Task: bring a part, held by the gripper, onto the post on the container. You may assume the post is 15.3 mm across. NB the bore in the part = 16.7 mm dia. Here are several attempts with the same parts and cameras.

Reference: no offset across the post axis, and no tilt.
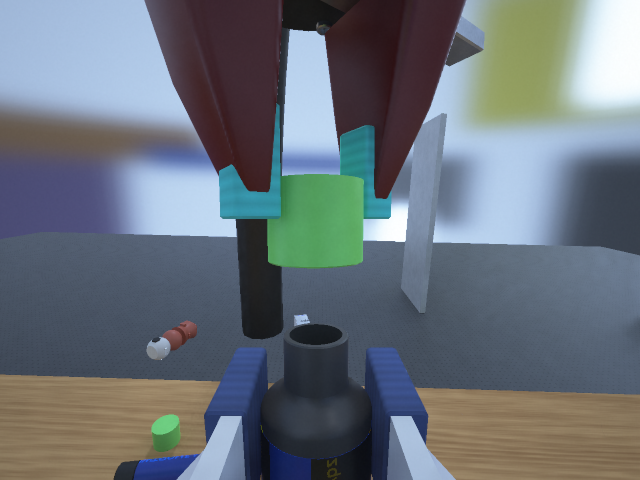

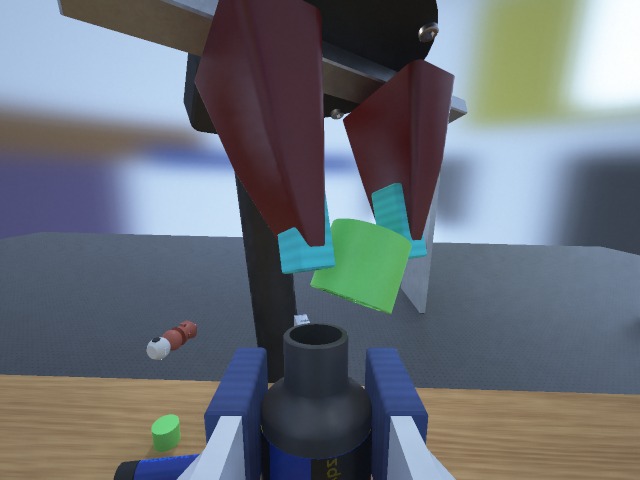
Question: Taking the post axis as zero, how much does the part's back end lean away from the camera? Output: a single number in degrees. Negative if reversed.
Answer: 16
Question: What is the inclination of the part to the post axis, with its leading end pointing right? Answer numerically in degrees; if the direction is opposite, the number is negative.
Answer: -19
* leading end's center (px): [349, 299]
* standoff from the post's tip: 6.3 mm

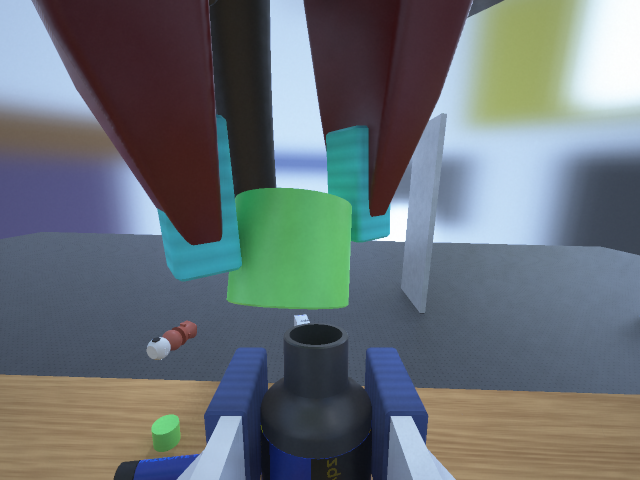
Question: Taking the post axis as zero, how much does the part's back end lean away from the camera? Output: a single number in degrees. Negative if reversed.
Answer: 11
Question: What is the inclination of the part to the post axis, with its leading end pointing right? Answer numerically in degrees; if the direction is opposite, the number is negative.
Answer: -4
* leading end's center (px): [288, 302]
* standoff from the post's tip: 11.8 mm

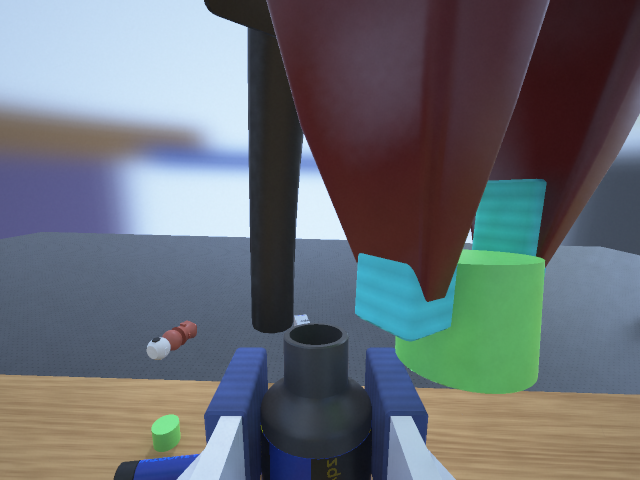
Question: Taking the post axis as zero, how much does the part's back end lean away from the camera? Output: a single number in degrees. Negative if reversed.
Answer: 0
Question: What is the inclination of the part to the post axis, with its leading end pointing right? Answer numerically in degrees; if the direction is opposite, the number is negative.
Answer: 0
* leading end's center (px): [459, 358]
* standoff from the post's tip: 2.6 mm

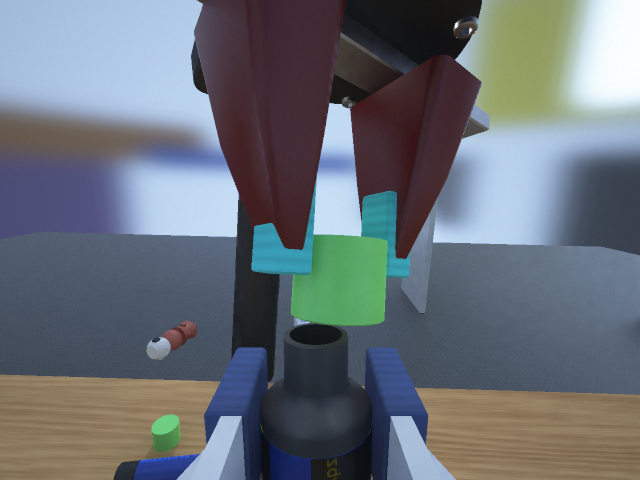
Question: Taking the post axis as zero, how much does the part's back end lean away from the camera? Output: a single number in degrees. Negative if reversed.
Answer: 9
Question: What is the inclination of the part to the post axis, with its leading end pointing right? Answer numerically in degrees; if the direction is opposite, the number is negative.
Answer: -3
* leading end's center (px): [336, 316]
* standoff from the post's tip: 4.2 mm

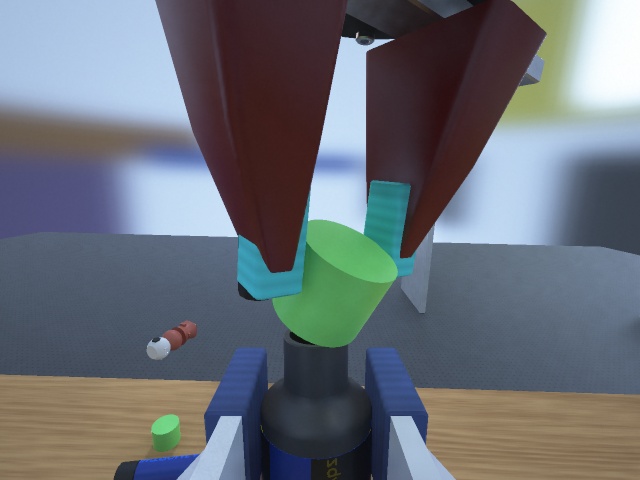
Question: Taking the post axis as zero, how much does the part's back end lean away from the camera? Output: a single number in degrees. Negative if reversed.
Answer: -24
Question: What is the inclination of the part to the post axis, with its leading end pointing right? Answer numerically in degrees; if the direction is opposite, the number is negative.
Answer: -24
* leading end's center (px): [316, 309]
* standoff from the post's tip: 5.9 mm

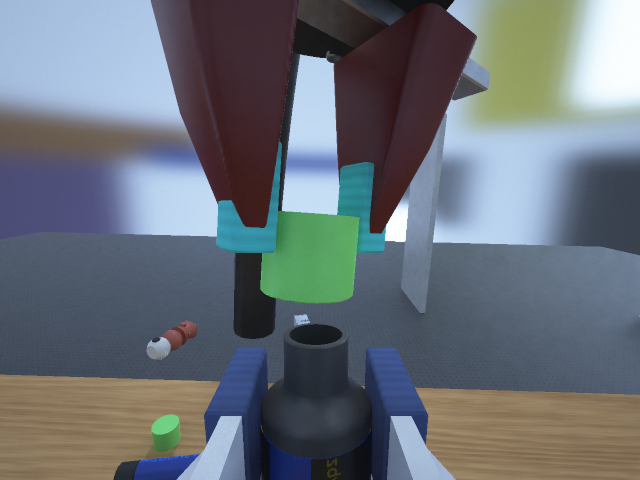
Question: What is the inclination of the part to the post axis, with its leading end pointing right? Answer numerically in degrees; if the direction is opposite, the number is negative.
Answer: -4
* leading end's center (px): [306, 290]
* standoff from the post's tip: 10.1 mm
